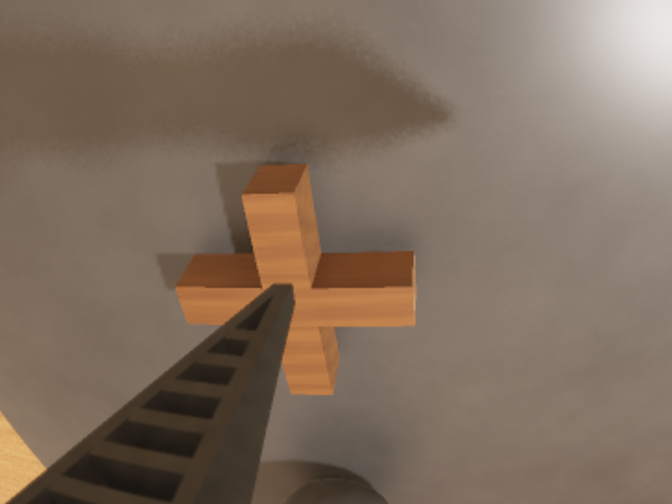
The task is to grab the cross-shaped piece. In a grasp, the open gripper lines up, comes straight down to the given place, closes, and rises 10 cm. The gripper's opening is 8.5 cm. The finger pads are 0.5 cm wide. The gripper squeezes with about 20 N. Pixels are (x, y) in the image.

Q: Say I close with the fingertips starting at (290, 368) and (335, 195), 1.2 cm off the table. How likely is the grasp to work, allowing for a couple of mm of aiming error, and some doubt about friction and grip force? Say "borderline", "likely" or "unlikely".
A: borderline
